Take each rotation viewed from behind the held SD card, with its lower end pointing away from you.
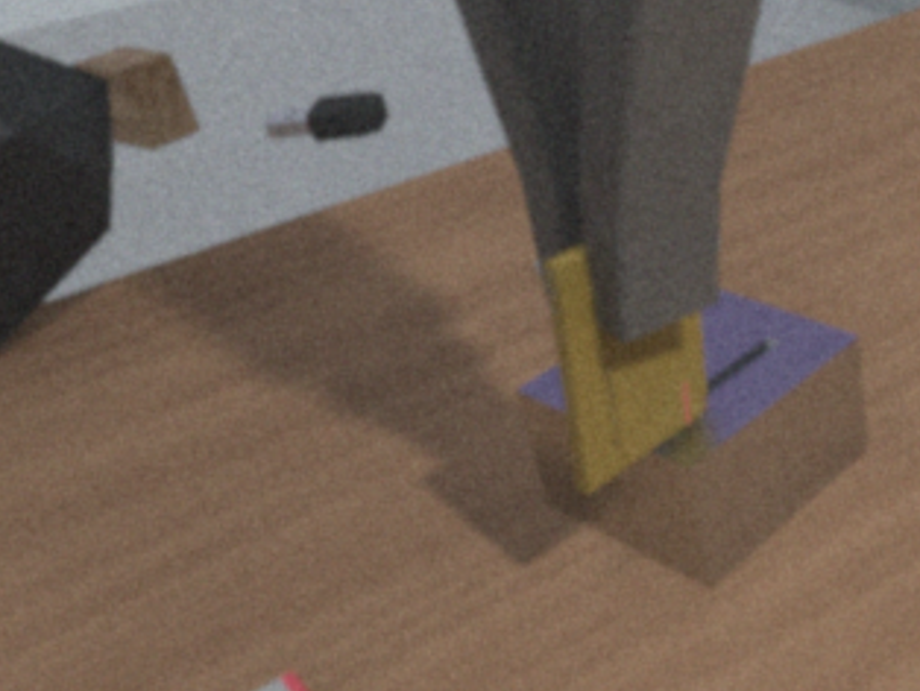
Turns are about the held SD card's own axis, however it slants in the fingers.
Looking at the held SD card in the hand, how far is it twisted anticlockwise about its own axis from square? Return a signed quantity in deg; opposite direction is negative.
12.9

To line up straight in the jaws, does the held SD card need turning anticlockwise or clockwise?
Clockwise
